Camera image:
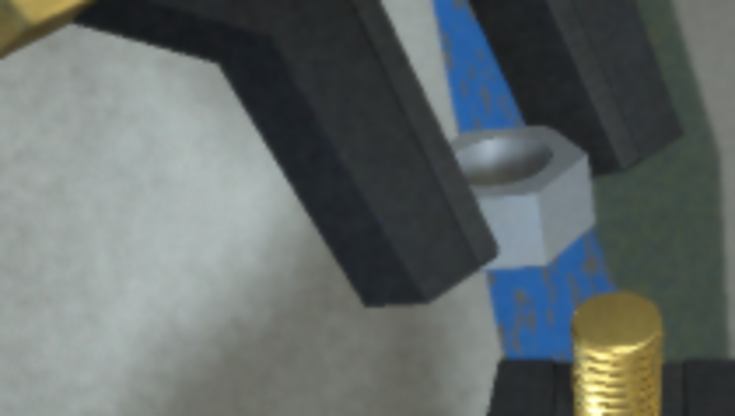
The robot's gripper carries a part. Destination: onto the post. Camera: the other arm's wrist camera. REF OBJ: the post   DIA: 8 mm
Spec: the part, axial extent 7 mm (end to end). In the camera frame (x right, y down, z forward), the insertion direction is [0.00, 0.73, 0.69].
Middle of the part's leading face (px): [509, 232]
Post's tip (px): [616, 319]
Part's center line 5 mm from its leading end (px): [501, 180]
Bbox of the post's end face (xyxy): [571, 290, 661, 350]
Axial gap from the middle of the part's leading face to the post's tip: 5.2 mm
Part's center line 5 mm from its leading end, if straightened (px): [505, 184]
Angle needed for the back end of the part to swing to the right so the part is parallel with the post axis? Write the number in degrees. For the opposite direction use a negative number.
+4
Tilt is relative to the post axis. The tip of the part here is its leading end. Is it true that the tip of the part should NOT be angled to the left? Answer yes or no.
no
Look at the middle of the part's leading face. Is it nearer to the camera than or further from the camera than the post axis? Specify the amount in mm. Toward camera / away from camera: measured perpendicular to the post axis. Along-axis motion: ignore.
6.0 mm further
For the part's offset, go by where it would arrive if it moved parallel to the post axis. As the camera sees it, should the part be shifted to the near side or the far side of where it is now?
the near side
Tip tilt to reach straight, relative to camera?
9° away from the camera.
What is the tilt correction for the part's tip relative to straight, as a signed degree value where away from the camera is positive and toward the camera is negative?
+9°
